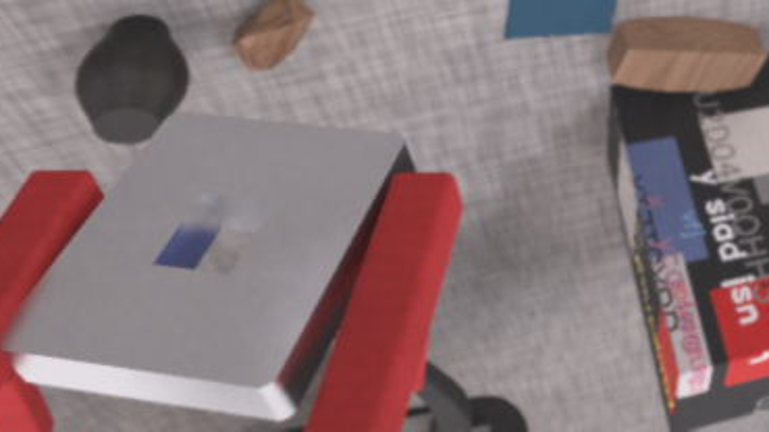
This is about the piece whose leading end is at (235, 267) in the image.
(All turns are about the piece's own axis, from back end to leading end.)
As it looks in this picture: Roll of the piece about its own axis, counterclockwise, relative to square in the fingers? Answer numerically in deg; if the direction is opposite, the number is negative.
-9
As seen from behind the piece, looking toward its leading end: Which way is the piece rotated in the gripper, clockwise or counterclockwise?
Clockwise
